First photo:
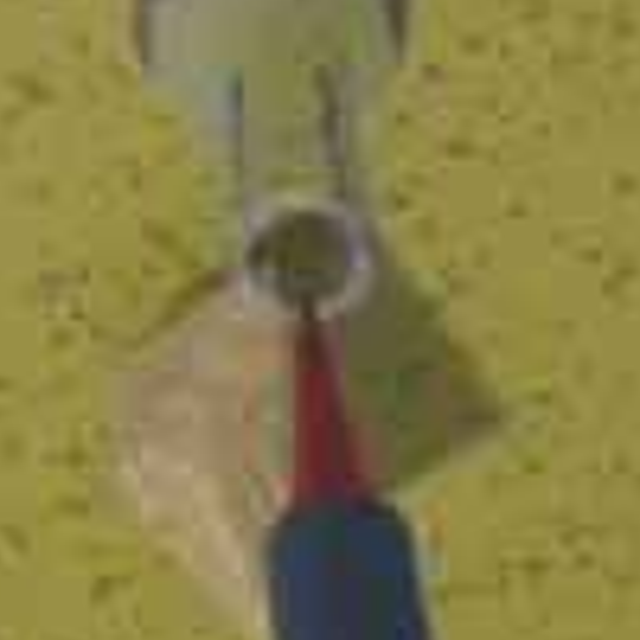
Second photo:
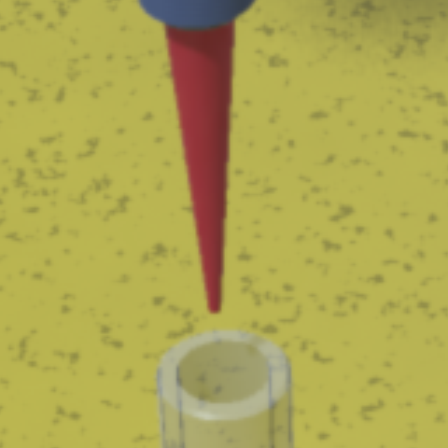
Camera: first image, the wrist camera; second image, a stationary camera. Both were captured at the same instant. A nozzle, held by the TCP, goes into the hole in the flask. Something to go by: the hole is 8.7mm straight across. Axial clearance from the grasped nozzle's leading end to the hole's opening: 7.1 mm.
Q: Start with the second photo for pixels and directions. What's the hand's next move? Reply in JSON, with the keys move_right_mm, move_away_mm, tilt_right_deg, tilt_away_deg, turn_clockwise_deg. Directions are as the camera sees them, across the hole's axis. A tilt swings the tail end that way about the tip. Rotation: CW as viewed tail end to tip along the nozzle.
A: {"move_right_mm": 0.5, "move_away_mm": -0.4, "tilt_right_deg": 0, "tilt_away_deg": 0, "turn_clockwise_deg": 0}
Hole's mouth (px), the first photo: (301, 259)
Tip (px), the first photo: (305, 297)
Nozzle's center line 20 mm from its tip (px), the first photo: (324, 441)
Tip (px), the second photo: (214, 309)
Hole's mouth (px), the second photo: (223, 371)
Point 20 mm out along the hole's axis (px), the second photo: (214, 196)
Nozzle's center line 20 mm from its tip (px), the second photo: (205, 125)
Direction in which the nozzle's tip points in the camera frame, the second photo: [0.08, 0.69, 0.72]
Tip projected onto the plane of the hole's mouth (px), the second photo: (217, 368)
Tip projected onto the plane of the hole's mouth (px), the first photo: (299, 252)
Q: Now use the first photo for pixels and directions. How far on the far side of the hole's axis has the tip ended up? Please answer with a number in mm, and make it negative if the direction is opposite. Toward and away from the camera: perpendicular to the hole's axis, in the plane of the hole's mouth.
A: -0.6
